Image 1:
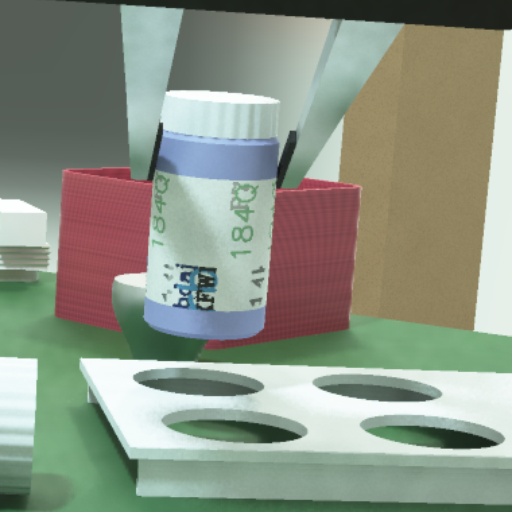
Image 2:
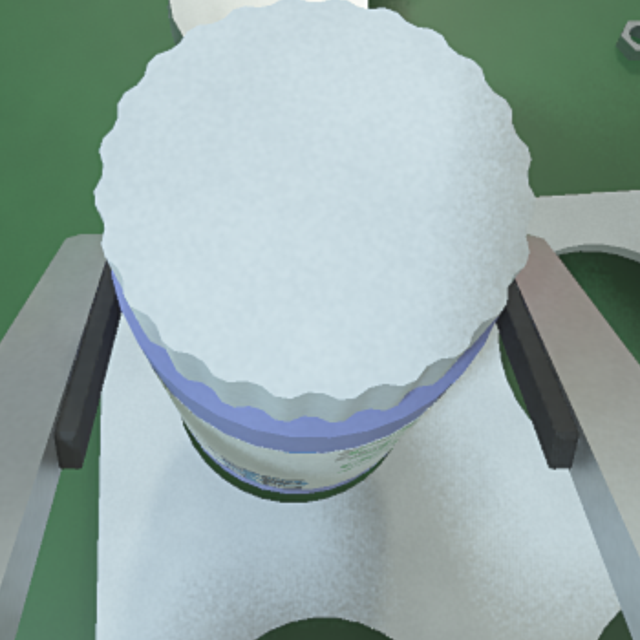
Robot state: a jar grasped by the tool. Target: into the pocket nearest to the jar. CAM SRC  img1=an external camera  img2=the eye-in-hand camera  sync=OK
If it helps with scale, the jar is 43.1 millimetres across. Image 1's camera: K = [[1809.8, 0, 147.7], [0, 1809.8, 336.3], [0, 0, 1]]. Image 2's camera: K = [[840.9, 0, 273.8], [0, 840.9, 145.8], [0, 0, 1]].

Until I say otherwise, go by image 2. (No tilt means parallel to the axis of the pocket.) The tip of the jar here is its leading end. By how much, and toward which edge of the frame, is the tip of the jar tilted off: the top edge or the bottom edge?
2° toward the top edge
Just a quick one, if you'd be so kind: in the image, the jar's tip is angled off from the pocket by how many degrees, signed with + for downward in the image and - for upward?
-2°
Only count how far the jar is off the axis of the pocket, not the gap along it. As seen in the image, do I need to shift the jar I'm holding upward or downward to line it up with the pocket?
upward
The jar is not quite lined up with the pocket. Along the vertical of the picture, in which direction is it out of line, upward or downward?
Downward
